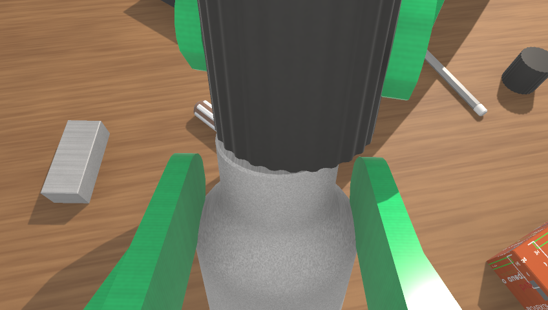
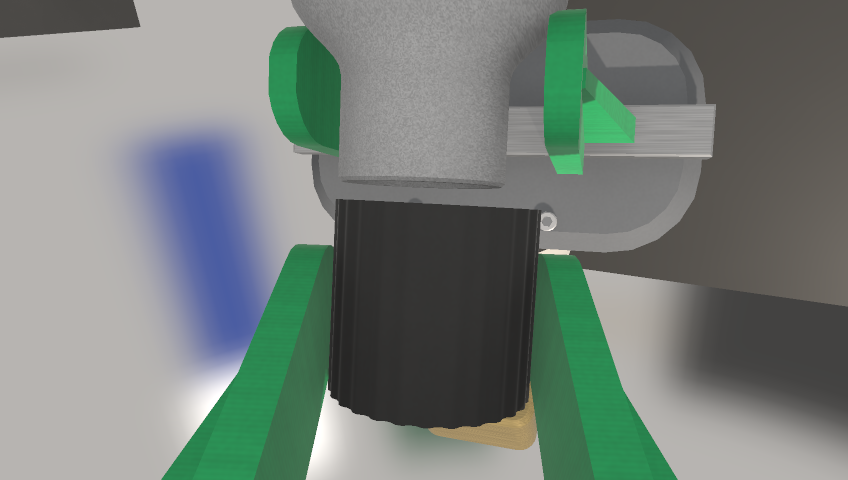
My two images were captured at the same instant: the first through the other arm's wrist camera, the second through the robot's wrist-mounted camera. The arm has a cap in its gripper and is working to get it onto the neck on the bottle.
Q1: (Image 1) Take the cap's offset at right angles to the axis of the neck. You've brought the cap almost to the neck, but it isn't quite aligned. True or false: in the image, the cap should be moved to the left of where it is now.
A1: True

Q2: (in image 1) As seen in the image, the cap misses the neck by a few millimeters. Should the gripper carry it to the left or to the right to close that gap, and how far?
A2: To the left, 3.0 mm
